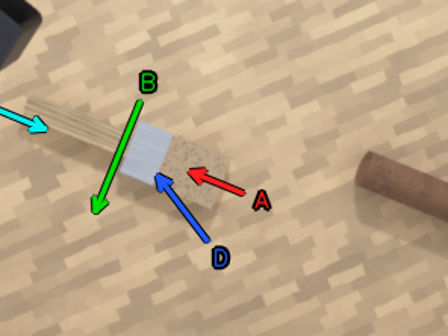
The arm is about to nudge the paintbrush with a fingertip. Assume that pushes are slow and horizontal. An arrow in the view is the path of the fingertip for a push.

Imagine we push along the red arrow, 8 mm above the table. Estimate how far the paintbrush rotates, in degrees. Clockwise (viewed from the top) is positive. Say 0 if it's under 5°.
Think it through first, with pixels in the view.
The push goes from (242, 193) to (191, 171).
In the view, it goes mostly left.
The center of mass is at (137, 149).
The push's line passes through the center of mass.
Pushing left, through the center of mass, slides it with almost no turn.
Answer: 0
